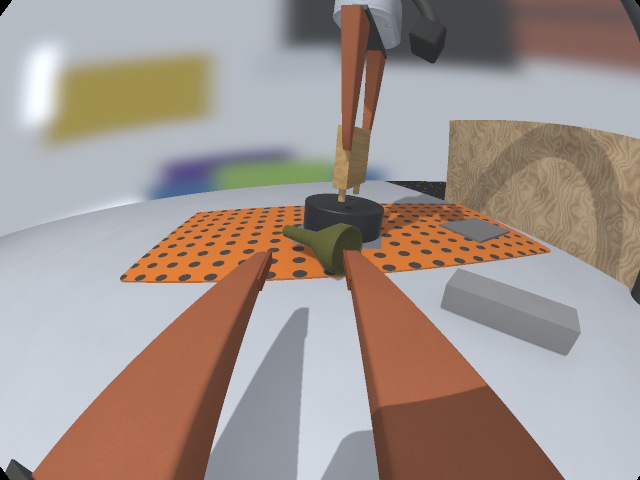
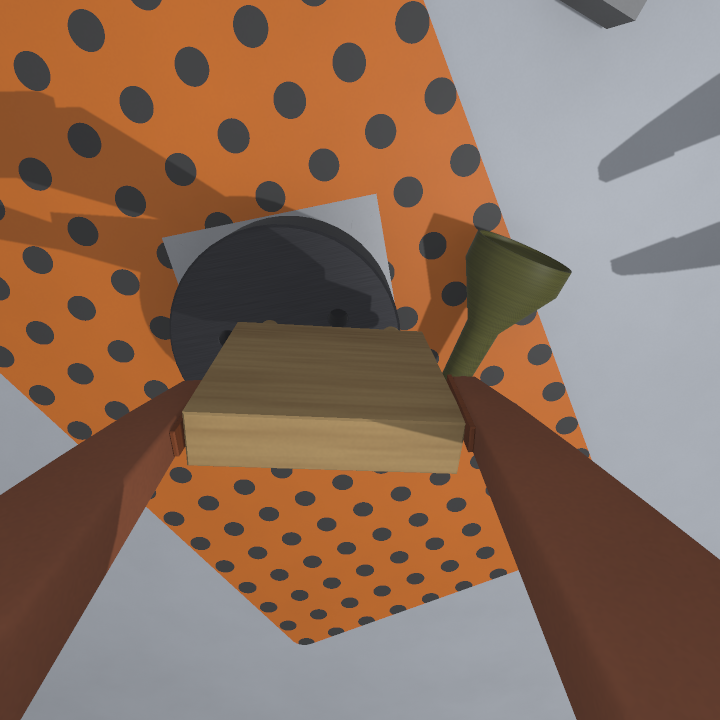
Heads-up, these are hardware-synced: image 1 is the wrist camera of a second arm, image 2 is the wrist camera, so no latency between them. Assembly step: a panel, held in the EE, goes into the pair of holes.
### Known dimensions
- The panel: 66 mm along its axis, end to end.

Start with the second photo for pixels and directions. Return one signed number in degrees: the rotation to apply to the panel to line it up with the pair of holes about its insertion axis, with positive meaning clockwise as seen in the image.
-15.0

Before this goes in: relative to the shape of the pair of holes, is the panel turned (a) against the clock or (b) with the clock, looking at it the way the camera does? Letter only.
b

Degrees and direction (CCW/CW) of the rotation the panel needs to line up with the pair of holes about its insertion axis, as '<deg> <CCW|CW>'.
15.0 CCW

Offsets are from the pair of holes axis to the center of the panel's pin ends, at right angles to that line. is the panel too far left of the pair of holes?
no

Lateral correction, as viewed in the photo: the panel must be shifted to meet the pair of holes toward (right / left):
Left

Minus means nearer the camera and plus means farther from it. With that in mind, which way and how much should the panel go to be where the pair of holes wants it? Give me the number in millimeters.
+7 mm

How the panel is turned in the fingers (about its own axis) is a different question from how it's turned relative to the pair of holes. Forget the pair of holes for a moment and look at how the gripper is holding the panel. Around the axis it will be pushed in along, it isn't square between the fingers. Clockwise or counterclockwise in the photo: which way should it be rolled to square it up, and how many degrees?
counterclockwise, 4.8 degrees

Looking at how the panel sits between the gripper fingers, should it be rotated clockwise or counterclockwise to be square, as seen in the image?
Counterclockwise
